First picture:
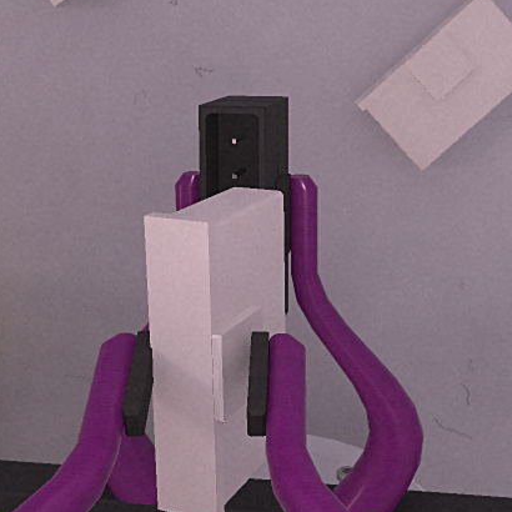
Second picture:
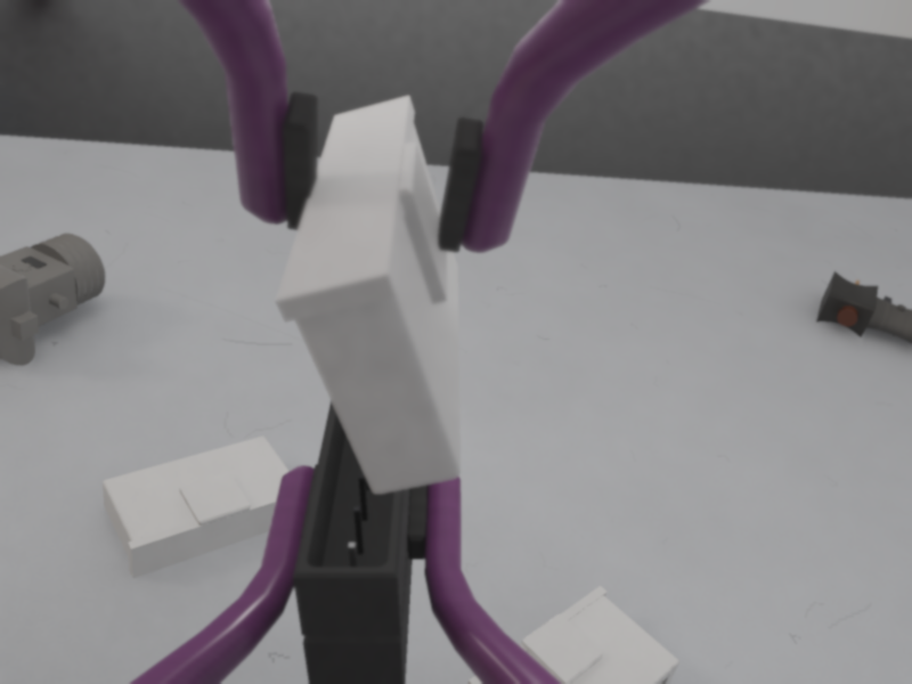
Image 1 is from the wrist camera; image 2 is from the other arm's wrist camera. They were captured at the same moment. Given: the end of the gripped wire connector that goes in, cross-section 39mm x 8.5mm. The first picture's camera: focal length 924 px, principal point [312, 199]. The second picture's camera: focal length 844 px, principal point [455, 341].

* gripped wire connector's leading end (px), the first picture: [260, 316]
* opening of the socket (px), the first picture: [233, 230]
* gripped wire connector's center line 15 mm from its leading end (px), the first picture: [210, 352]
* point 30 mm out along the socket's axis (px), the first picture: [184, 277]
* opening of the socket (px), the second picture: [362, 452]
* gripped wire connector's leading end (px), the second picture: [422, 362]
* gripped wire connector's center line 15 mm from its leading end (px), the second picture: [380, 245]
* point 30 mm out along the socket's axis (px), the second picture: [347, 244]
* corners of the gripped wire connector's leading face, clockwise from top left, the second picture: [395, 280], [458, 265], [461, 479], [372, 497]
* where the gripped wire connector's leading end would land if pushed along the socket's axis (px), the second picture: [425, 496]
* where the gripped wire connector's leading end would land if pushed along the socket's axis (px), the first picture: [282, 280]
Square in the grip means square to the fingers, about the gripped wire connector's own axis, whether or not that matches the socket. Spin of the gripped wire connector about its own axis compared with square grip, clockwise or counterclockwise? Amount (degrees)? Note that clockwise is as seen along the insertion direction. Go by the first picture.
counterclockwise, 1 degree
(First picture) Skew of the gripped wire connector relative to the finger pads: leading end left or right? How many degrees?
right, 24 degrees
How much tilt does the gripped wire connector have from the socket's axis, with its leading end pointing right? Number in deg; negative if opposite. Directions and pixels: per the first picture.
15
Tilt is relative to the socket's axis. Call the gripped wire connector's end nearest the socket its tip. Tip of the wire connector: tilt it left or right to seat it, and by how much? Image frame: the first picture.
Left by 15°
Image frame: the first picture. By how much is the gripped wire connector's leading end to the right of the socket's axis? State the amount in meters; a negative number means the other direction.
0.0084
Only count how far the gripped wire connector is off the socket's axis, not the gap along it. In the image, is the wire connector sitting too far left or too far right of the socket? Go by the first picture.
Right
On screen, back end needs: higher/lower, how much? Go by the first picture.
Higher, 2°
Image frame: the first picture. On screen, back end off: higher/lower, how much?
Lower, 2°
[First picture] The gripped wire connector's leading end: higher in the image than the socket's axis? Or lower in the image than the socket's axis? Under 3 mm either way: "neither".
lower
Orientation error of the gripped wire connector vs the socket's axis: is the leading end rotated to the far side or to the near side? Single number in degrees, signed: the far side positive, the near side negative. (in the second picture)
1
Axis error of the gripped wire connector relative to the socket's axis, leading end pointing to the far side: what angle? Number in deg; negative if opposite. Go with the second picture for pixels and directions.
1
